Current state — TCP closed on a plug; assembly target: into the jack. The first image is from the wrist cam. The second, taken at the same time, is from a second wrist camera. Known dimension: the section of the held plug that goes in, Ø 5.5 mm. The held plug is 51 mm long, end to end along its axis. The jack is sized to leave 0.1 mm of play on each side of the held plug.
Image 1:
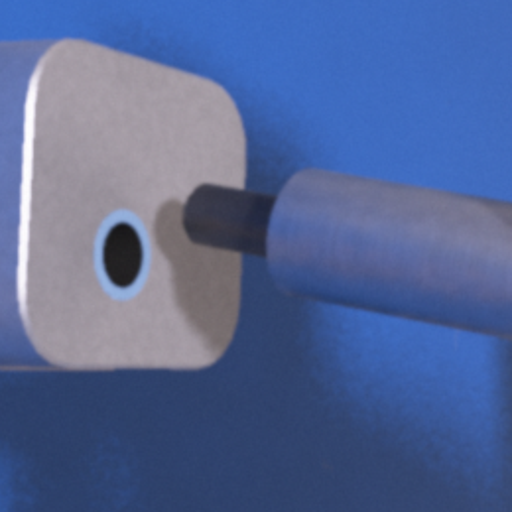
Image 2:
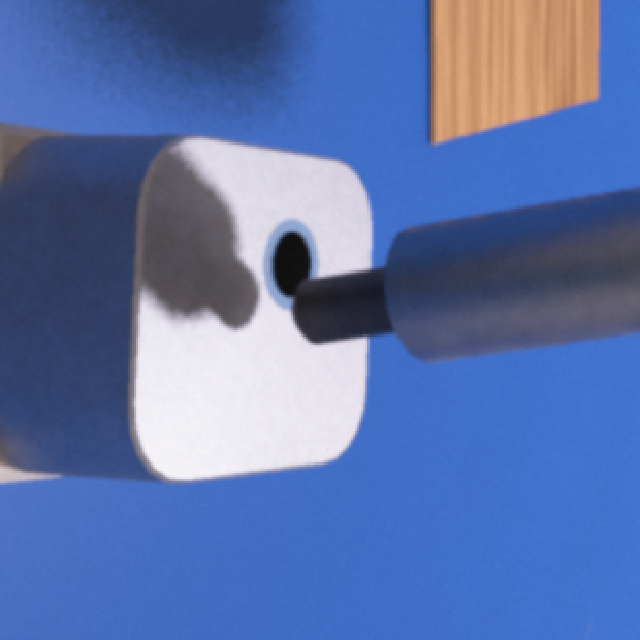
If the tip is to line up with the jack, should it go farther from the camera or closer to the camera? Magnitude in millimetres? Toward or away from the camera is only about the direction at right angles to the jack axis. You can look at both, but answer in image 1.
Closer, 4.4 mm
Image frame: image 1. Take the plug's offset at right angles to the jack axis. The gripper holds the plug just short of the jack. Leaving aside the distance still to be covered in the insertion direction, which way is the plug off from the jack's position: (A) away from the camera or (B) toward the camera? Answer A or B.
A
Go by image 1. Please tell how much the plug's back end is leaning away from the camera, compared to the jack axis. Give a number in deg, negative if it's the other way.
-1
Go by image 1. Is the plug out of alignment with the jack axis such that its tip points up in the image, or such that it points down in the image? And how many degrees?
Up, 9°
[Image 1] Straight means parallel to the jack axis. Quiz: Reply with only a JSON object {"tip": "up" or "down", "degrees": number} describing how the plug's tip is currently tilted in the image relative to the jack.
{"tip": "up", "degrees": 9}
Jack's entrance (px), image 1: [122, 255]
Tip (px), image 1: [195, 212]
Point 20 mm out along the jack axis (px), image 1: [328, 256]
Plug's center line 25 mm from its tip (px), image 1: [449, 259]
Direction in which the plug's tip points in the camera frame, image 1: [-0.93, -0.17, 0.32]
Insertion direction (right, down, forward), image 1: [-0.95, -0.01, 0.31]
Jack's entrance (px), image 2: [291, 264]
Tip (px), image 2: [305, 313]
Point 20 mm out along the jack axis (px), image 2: [500, 268]
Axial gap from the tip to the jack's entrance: 4.3 mm
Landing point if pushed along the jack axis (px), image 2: [260, 311]
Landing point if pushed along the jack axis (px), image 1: [152, 212]
